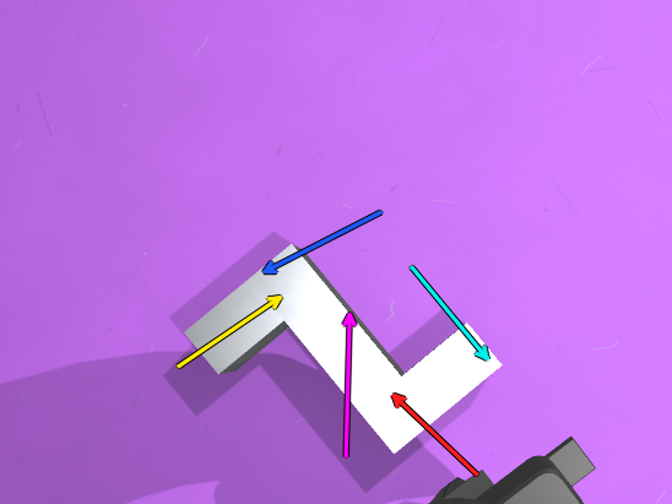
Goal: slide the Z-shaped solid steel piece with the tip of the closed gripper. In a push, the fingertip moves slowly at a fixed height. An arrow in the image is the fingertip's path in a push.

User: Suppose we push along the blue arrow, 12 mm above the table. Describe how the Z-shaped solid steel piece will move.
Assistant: It slides, and turns counterclockwise by about 20° (seen from above).
